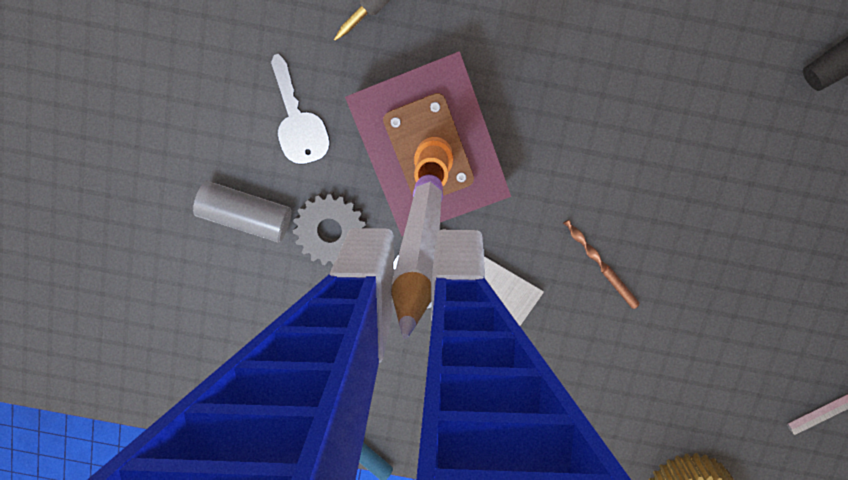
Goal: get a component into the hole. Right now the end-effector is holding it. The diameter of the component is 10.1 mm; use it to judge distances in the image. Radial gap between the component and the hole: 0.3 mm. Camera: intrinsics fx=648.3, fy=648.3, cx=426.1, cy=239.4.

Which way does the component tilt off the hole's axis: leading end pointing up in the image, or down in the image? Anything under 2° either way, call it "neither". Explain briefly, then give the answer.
Leading end at [429, 188]
50 mm back along its center line: [423, 224]
If it were straight, that would be at [423, 224]
The difference has a component of 0.3 px down in the image
At about 3.45 px/mm, that's 0.3 / 3.45 = 0.1 mm
Its tail end leans asin(0.1 / 50) = 0° that way
=> neither
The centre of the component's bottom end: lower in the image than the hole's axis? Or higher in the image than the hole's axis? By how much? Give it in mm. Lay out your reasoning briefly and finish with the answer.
Leading end at [429, 188], hole at [431, 174]
Gap along the axis ≈ 27.5 mm
Pushed straight in, it lands at [431, 174]
Its miss has a component of 0.2 px down in the image
Scale that way ≈ 2.5 px/mm
Offset = 0.2 / 2.5 = 0.1 mm
=> 0.1 mm lower
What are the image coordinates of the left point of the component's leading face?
[417, 188]
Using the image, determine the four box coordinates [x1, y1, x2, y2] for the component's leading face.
[417, 177, 440, 199]
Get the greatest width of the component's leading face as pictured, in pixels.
23
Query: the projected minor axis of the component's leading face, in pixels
22
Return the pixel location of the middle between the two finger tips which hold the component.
[415, 269]
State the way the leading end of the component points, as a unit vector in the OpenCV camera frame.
[0.04, -0.28, 0.96]
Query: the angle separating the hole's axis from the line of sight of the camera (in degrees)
10
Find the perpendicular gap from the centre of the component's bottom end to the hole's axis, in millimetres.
0.1
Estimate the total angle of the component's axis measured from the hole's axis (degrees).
0
